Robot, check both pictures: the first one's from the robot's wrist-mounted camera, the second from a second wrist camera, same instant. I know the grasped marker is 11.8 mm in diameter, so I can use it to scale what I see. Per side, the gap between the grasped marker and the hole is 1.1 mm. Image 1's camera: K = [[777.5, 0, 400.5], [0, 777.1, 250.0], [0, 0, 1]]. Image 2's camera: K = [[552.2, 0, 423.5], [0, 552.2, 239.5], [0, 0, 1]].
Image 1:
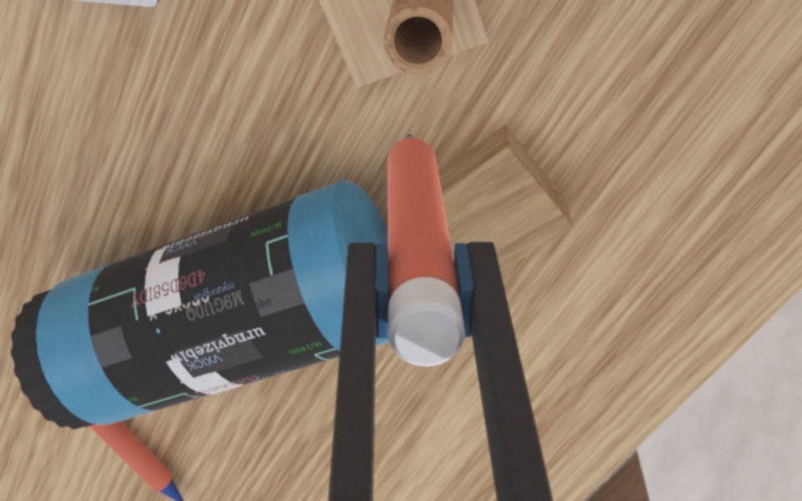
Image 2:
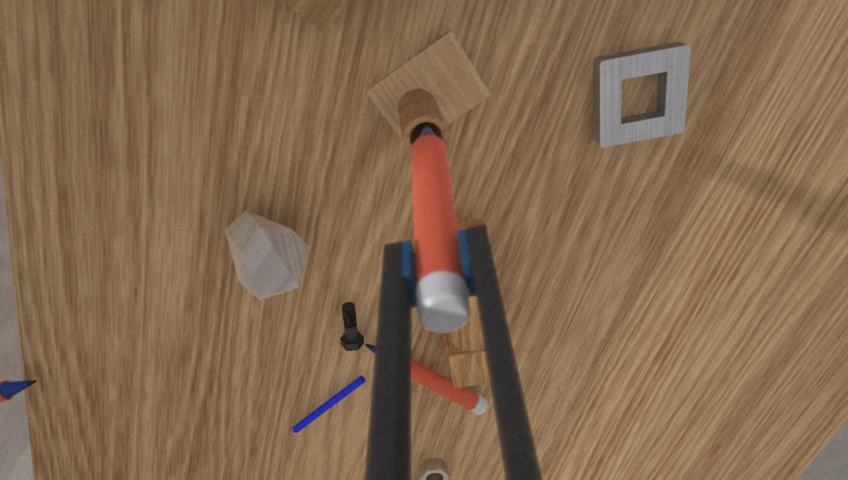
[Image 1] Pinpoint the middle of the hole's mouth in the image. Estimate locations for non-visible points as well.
(417, 41)
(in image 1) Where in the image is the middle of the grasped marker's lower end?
(409, 136)
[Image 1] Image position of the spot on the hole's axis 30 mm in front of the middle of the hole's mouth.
(412, 79)
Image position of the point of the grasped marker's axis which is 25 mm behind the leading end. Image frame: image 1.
(412, 169)
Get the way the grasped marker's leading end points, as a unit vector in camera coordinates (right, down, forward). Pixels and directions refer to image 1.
[-0.02, -0.45, 0.89]
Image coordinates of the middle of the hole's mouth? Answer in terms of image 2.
(426, 138)
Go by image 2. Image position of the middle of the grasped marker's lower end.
(426, 126)
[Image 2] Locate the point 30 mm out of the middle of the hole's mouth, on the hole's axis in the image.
(433, 165)
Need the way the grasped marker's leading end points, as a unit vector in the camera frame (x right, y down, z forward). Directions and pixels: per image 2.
[-0.04, -0.60, 0.80]
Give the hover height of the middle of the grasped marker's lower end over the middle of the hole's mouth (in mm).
30.5
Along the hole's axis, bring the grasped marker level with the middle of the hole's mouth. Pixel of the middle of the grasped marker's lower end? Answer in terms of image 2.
(419, 103)
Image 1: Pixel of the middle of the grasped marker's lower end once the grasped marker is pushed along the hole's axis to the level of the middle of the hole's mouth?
(415, 93)
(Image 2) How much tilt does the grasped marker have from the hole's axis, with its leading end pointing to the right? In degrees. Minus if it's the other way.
5
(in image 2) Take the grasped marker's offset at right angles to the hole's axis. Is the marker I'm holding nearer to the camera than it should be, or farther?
It's nearer than it should be.
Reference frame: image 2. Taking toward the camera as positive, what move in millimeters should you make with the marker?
-15.6 mm
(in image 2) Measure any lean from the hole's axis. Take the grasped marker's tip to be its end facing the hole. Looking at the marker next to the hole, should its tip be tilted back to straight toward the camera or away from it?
Its tip should be tilted back away from the camera.
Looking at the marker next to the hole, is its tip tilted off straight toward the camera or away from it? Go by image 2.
Its tip is tilted off toward the camera.
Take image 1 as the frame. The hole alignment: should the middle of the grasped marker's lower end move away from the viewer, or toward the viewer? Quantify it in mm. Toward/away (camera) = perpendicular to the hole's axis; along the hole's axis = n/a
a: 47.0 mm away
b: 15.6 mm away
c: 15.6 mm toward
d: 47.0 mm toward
c
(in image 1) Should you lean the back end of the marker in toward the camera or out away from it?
away
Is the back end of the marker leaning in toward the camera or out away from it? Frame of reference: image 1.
toward
